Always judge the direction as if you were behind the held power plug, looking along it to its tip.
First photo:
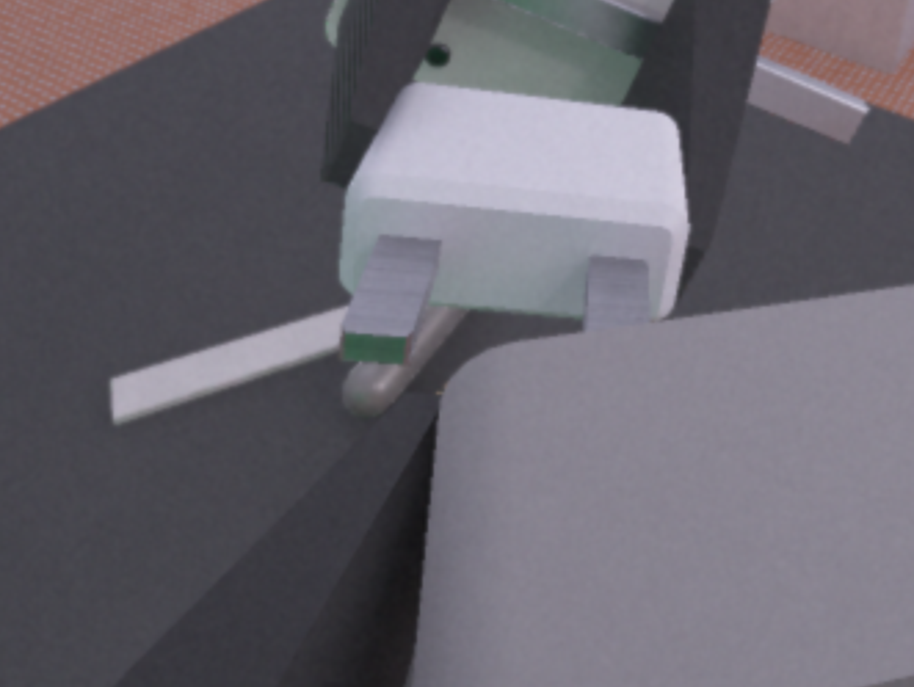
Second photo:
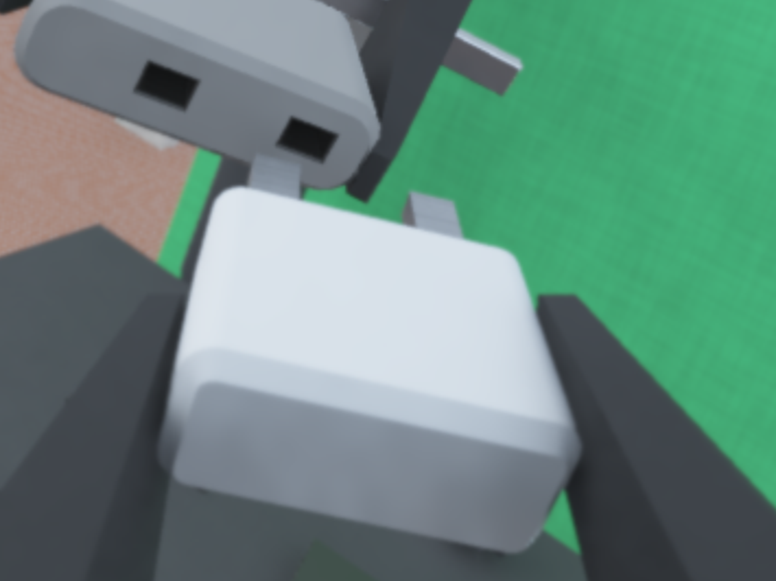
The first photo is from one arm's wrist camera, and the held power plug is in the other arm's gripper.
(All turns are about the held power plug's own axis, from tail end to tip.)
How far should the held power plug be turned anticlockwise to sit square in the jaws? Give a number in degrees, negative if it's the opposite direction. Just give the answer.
16
